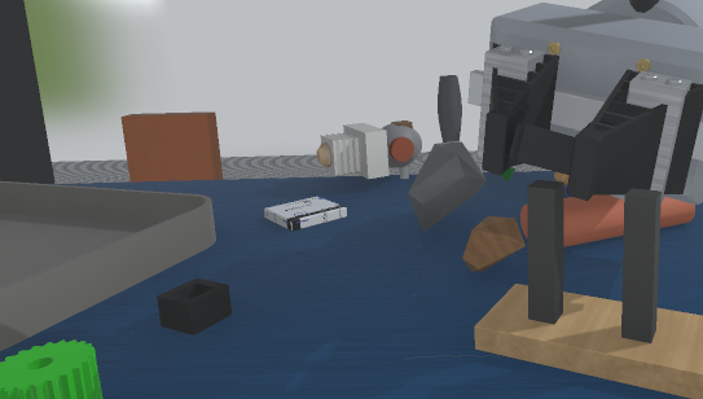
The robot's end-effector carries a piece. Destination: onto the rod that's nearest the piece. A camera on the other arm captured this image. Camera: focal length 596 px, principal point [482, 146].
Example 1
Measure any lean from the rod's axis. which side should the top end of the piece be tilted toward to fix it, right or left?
left
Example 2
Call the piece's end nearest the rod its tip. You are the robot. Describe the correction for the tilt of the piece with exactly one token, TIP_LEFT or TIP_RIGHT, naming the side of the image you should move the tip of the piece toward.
TIP_RIGHT
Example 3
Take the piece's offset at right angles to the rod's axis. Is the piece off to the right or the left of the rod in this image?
The left
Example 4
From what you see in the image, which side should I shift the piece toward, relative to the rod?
The right
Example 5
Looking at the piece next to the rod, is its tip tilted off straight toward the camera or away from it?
Its tip is tilted off toward the camera.
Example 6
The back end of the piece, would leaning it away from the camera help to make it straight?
No
